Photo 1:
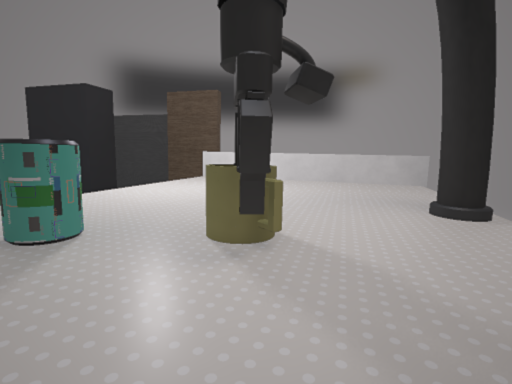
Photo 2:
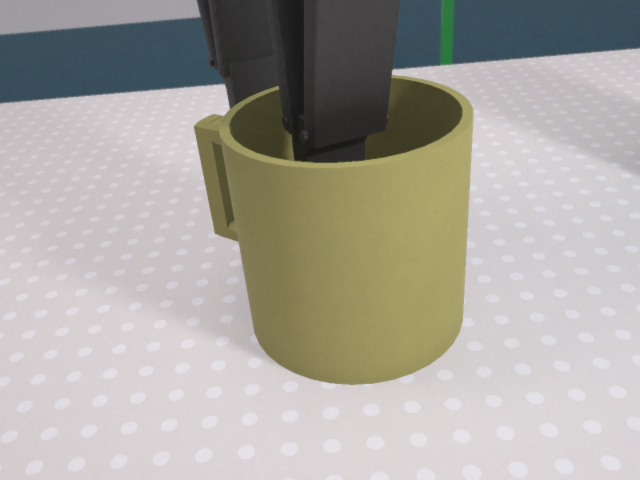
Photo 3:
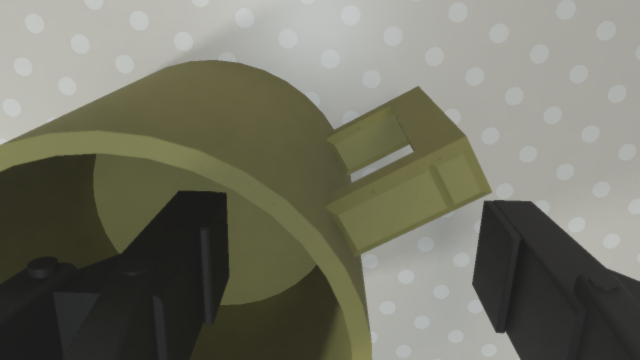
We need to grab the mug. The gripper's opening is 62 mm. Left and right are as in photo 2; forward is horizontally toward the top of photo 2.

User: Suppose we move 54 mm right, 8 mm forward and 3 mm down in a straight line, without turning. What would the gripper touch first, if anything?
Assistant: The mug
